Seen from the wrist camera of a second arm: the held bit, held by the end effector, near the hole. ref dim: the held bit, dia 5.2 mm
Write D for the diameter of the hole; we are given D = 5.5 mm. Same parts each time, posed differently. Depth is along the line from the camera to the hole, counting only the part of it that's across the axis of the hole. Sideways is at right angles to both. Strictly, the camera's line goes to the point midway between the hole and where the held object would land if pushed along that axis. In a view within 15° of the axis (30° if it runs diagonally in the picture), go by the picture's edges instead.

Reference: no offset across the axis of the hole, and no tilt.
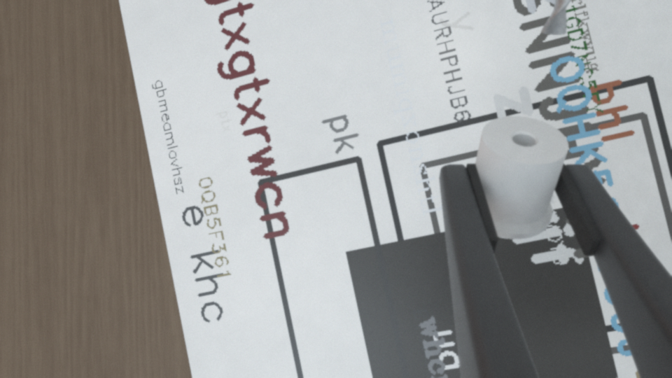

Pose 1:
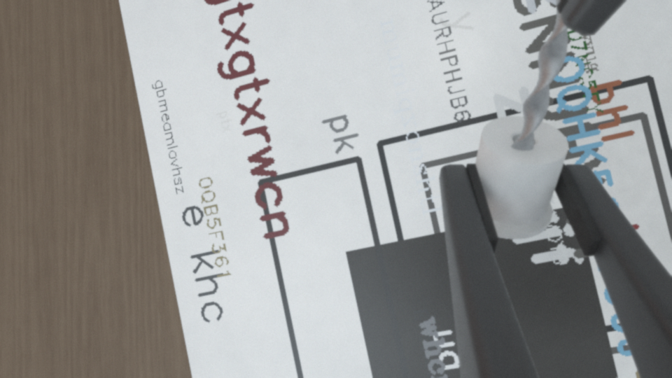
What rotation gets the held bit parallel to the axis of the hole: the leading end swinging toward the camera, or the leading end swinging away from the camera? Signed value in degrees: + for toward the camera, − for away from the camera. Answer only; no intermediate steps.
7

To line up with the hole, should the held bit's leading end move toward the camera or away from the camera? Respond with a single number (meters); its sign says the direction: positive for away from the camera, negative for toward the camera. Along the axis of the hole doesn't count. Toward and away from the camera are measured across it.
0.005

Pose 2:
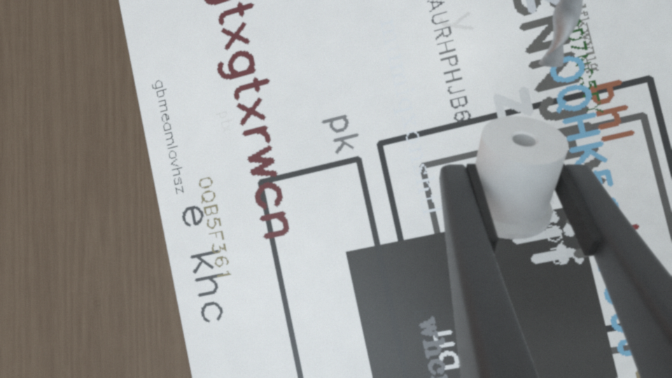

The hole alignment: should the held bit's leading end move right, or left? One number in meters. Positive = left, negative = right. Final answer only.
0.001

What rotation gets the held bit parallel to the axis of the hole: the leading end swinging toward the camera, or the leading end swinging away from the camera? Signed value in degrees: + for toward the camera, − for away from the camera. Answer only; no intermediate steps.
6

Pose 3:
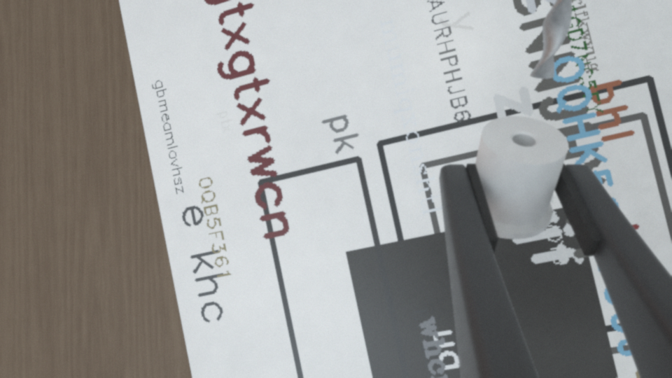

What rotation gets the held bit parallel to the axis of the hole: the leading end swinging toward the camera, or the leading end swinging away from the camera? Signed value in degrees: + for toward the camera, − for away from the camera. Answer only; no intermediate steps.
3

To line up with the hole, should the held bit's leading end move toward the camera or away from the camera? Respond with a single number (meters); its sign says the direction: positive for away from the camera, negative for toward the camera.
0.002

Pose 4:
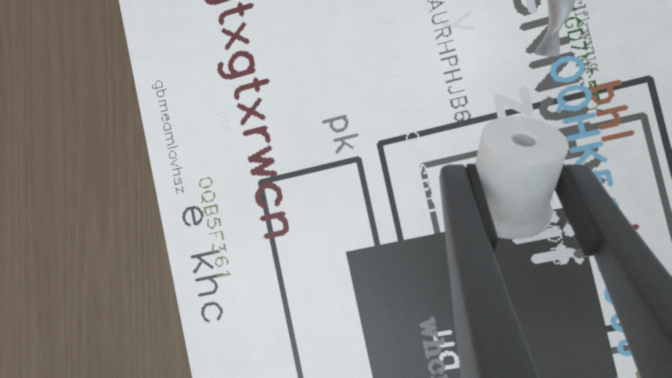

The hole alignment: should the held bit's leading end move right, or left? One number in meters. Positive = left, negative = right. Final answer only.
0.000

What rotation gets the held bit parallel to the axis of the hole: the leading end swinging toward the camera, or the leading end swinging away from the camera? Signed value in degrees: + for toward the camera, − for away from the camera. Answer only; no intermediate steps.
0

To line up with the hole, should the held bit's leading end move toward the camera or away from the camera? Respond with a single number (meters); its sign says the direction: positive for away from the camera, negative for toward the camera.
0.002

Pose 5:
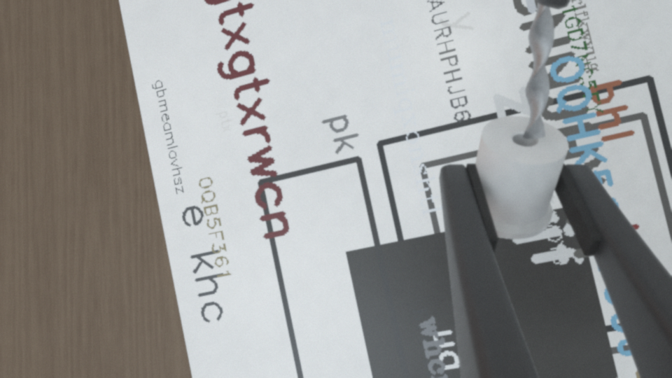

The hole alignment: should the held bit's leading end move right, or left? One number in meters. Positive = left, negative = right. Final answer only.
0.002

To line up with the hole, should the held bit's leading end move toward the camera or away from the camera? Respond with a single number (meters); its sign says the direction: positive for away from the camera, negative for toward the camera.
-0.001

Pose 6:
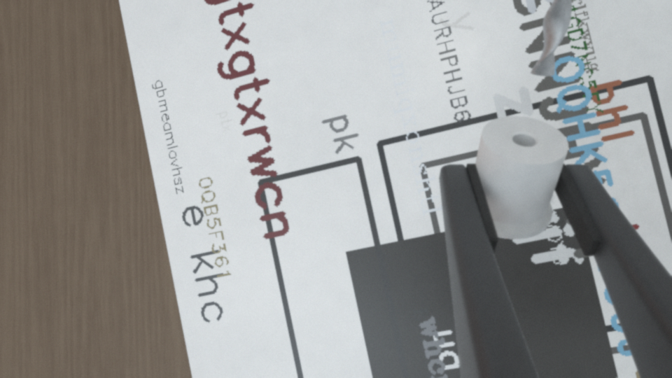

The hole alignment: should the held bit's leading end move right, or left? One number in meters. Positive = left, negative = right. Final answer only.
0.000

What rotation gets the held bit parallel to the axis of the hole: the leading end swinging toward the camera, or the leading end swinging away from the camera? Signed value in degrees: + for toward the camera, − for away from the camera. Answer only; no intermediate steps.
0

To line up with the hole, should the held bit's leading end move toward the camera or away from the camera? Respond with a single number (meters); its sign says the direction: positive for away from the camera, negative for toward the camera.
0.000

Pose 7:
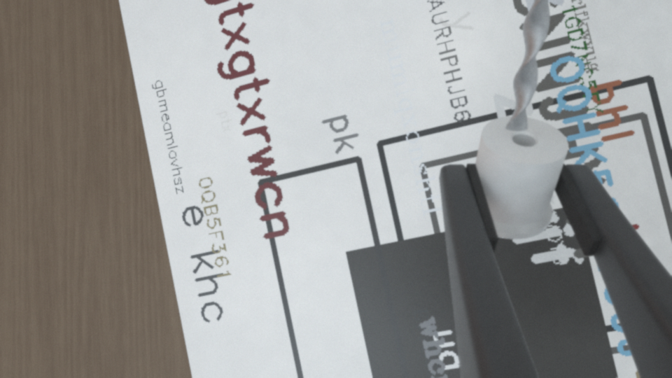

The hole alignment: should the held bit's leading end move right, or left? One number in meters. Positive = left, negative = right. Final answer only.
-0.002

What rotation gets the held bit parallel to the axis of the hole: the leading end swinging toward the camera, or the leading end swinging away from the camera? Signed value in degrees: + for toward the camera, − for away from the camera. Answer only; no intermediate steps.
0
